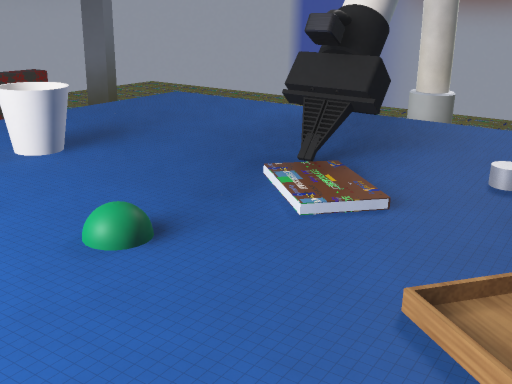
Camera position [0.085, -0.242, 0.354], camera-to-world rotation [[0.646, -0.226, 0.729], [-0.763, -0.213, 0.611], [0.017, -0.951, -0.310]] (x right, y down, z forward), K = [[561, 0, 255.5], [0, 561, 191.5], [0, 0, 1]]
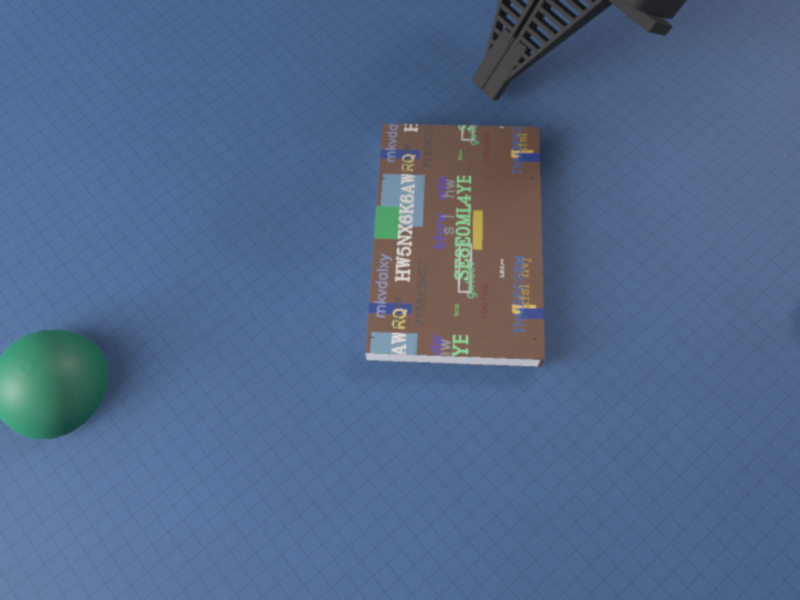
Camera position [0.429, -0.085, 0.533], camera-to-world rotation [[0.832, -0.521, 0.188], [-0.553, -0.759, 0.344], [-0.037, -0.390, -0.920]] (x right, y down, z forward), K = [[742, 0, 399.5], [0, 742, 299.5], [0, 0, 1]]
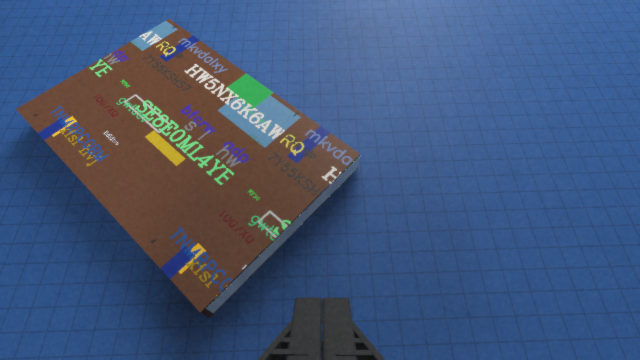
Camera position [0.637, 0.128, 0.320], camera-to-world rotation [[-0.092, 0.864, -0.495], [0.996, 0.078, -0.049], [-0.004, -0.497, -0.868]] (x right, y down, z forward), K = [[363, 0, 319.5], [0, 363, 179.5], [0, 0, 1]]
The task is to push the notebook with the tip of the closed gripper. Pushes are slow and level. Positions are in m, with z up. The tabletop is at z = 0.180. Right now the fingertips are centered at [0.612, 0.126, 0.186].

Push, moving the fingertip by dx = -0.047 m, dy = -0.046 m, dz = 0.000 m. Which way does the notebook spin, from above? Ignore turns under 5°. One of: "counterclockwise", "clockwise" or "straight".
straight

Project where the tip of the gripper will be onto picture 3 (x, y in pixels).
[225, 182]

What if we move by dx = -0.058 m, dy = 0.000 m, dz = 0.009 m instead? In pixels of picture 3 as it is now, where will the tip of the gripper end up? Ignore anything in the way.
[334, 157]
